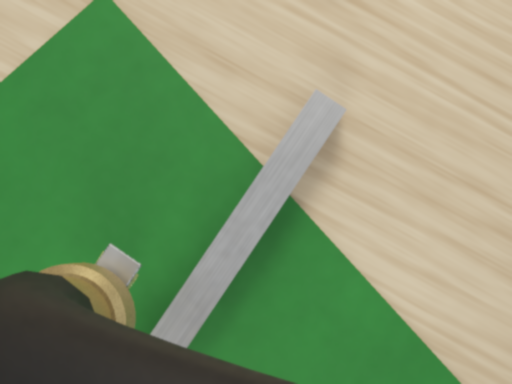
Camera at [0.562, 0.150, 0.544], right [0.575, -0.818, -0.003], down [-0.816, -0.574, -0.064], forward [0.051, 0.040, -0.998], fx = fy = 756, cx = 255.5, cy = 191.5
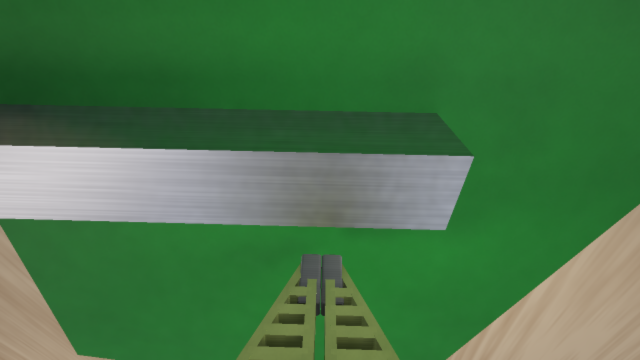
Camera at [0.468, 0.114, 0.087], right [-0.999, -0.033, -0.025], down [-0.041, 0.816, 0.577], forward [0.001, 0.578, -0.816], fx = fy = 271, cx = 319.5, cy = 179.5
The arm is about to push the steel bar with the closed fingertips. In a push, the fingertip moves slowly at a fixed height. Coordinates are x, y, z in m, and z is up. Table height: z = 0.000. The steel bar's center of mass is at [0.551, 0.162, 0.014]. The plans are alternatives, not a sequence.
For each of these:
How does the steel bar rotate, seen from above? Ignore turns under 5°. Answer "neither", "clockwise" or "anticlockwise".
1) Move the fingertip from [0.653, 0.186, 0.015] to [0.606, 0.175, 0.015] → neither
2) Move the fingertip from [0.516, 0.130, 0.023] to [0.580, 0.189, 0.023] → neither
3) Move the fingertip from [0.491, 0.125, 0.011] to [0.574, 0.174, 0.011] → neither
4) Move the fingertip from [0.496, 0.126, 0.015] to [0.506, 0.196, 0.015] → clockwise
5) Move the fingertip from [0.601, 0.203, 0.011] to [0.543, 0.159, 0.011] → neither
